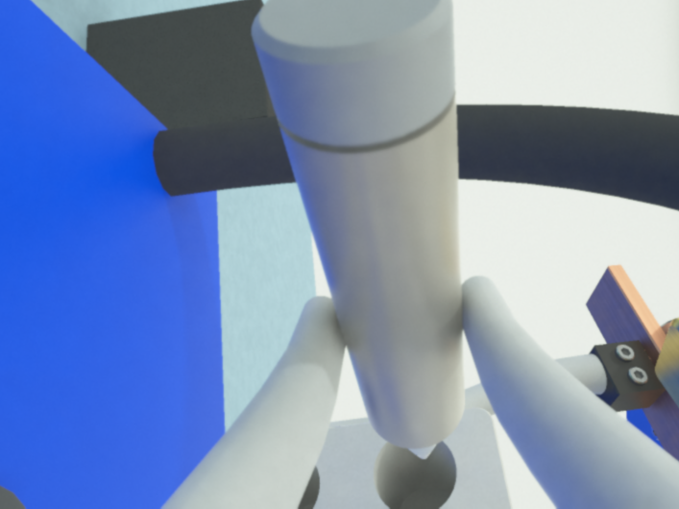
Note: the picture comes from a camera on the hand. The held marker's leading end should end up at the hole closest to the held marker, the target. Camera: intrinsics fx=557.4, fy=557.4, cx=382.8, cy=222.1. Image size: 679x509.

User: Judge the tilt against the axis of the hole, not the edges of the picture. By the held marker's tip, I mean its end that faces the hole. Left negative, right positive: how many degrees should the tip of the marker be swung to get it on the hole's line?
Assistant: 2°
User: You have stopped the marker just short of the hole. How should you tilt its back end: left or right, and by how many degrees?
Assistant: Left, 2°
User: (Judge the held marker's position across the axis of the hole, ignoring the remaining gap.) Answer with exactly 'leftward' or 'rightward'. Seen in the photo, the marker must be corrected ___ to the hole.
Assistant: leftward
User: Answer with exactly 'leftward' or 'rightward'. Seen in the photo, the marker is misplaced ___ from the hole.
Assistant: rightward
